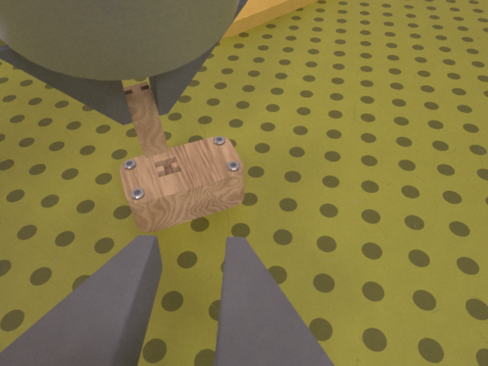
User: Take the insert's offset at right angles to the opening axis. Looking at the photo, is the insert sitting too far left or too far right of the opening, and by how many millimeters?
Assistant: Too far left, 4 mm
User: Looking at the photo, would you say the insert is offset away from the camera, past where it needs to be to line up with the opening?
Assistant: No
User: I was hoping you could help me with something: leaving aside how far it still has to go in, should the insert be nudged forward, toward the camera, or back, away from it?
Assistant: back
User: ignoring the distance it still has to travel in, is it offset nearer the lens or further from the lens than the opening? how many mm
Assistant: nearer the lens, 2 mm
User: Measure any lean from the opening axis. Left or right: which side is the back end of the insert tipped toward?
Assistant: Left
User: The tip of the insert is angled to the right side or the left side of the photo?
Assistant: It is angled to the right side.
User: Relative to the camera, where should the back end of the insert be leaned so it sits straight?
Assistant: Toward the camera
